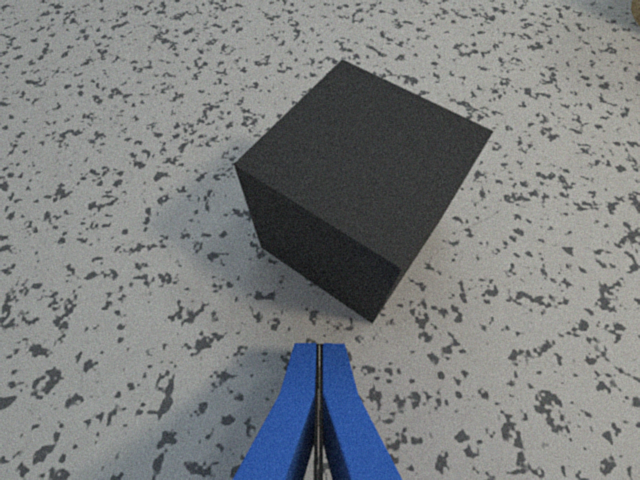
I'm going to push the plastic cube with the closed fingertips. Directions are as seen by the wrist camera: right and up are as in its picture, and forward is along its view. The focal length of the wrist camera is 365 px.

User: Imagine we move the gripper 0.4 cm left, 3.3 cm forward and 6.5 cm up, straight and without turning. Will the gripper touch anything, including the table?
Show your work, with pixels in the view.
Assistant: Path of the gripper's tip: (319, 365) to (307, 154)
Height above the table: 1.4 cm to 1.4 cm
After 1.9 cm, a finger hits the plastic cube at (337, 276).
Answer: Yes

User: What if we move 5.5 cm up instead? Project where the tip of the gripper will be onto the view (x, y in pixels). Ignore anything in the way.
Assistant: (319, 162)

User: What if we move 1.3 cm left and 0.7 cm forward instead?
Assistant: (275, 357)

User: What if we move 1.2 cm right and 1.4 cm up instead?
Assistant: (364, 313)

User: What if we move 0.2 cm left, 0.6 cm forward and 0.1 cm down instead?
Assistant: (313, 363)
